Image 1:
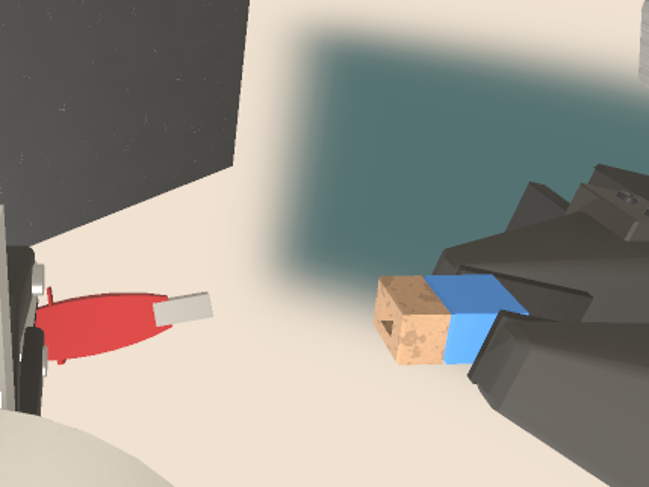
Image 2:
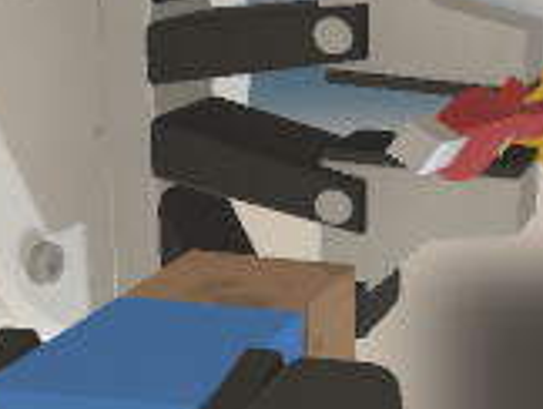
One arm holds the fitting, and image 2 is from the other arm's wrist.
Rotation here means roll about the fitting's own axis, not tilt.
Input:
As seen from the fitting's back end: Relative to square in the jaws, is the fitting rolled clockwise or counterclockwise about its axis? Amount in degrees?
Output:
Counterclockwise, 31°
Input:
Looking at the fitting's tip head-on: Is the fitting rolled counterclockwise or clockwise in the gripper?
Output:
Clockwise
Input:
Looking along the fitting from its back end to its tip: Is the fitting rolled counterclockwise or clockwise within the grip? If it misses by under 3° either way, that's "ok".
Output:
Counterclockwise
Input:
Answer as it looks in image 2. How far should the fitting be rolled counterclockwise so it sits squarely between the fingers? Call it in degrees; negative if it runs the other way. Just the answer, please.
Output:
31
